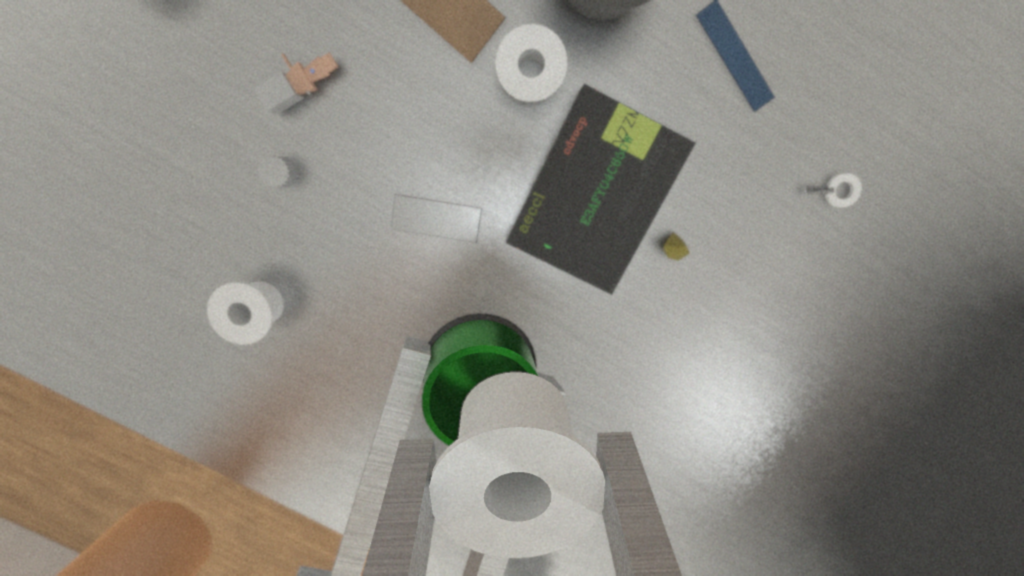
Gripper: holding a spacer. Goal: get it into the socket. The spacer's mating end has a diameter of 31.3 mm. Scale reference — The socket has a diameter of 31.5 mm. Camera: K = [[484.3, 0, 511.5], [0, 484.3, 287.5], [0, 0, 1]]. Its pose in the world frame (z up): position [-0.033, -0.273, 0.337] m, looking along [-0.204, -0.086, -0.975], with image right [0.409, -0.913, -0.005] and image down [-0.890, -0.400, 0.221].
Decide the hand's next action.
Tilt the spacer's rear end 6° right and 7° towards the camera, pivoting on its leading end. Shift the spacer 8 mm left and 5 mm towards the camera. Then push it straight in.
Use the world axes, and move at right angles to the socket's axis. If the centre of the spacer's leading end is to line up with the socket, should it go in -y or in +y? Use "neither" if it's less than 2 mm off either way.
+y
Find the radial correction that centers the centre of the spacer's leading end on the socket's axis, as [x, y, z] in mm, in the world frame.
[-0.1, 9.8, 1.3]
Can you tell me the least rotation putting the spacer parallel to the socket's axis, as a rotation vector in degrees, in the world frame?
[2, 9, 1]
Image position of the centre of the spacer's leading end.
(514, 417)
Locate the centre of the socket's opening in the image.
(483, 401)
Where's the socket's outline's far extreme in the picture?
(490, 446)
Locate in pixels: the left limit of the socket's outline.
(429, 410)
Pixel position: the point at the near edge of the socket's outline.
(474, 353)
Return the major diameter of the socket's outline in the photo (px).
107 px
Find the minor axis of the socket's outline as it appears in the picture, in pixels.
94 px
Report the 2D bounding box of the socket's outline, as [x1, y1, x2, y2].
[429, 352, 535, 447]
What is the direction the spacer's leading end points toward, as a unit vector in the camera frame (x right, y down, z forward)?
[-0.02, -0.41, 0.91]
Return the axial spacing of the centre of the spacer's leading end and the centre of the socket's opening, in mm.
3 mm
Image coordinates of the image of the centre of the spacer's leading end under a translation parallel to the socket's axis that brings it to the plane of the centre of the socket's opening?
(513, 411)
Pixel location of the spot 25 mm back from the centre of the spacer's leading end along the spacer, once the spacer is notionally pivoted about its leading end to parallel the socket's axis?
(526, 472)
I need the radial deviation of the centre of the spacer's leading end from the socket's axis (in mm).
10 mm
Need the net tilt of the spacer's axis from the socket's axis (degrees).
9°
